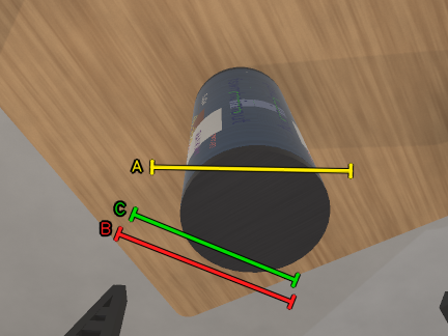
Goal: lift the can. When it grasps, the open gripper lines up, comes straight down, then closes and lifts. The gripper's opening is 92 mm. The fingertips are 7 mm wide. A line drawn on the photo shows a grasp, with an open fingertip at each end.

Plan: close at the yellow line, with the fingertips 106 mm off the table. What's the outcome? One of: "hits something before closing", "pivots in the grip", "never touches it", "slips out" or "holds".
holds
